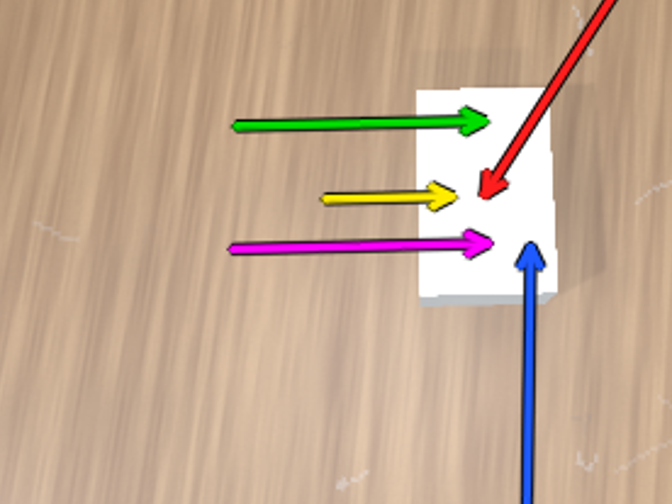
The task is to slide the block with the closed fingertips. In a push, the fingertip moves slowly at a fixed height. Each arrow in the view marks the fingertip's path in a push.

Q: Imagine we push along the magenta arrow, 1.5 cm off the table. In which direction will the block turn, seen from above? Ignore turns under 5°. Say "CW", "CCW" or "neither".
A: CCW
